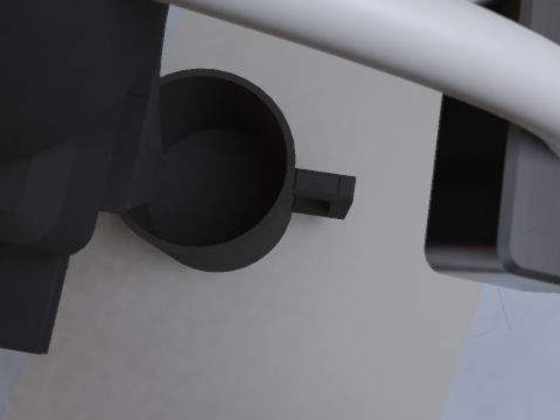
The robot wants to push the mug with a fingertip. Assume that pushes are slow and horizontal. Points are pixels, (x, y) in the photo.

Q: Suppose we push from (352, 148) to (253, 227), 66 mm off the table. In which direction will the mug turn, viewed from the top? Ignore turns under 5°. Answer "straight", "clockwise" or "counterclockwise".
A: clockwise

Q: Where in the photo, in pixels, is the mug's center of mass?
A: (223, 185)

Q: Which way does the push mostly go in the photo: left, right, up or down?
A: left
